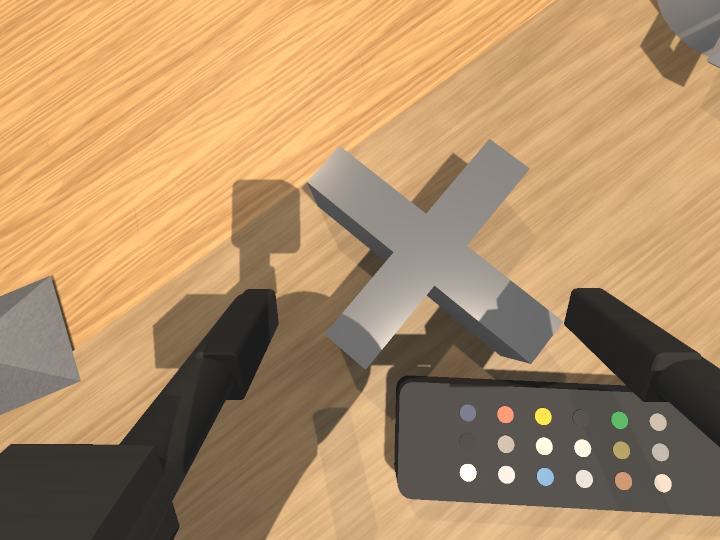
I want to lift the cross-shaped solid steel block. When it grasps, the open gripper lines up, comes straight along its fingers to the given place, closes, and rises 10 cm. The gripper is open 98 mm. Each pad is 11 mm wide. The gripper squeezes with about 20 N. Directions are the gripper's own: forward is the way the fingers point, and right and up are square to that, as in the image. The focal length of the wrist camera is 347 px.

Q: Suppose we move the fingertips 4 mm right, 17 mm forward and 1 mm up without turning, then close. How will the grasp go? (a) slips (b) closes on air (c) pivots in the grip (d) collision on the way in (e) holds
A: b

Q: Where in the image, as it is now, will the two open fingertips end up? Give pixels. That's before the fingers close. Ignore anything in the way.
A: [298, 285] and [554, 284]

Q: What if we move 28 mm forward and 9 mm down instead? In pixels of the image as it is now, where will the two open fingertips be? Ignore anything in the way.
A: [295, 295] and [527, 294]

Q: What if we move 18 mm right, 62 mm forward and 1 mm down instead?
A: [341, 252] and [536, 251]
